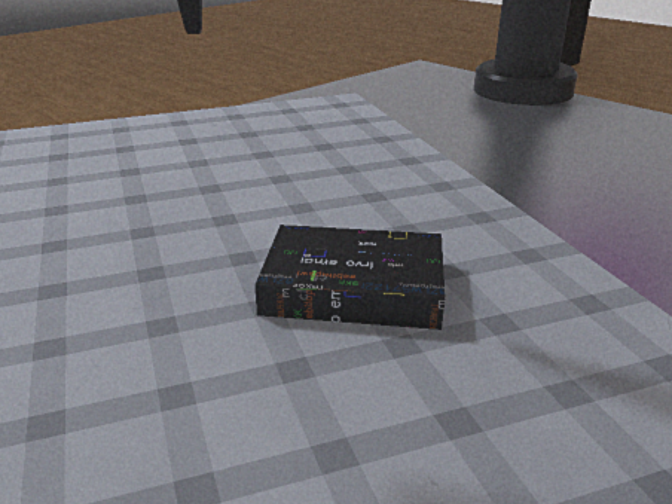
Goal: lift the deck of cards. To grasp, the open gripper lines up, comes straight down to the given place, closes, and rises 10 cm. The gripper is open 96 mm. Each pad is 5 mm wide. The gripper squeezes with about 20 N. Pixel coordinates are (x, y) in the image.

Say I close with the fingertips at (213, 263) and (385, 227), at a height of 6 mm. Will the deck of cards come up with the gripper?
No
